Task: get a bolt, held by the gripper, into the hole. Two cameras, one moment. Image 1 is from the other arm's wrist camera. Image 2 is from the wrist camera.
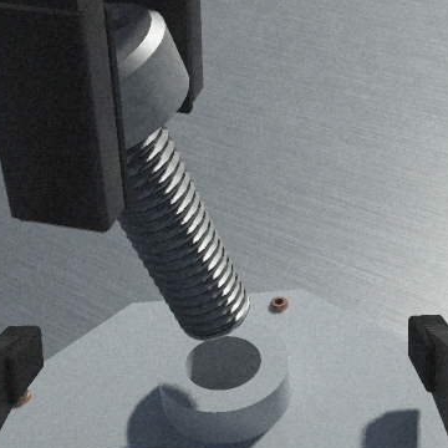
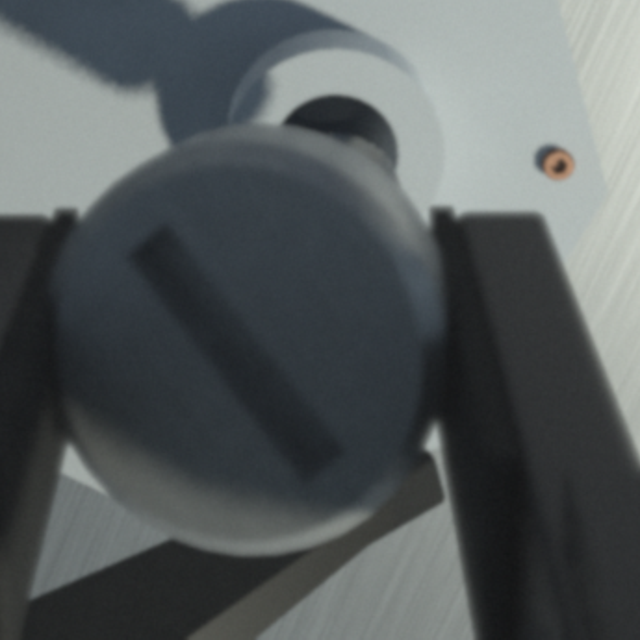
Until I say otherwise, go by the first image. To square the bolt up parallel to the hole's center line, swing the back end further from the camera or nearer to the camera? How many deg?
Further, 4 degrees

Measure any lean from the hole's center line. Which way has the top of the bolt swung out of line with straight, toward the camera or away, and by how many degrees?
Toward the camera, 4°

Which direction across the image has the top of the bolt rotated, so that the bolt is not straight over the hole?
Left

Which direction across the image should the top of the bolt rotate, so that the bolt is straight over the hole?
Right
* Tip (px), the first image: (216, 313)
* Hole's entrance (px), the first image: (223, 362)
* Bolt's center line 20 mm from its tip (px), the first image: (180, 247)
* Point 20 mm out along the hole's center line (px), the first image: (213, 292)
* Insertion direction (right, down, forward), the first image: [0.06, 0.81, 0.58]
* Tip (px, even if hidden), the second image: (339, 196)
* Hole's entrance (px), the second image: (334, 155)
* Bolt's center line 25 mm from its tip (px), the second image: (311, 238)
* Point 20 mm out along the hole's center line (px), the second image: (341, 215)
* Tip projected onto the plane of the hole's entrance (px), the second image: (334, 155)
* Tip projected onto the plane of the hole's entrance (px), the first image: (222, 362)
